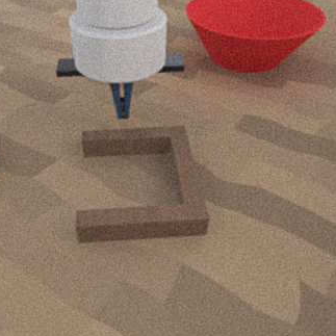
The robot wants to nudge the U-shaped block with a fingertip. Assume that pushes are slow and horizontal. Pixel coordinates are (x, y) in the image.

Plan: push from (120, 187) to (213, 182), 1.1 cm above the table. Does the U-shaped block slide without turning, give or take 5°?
No.
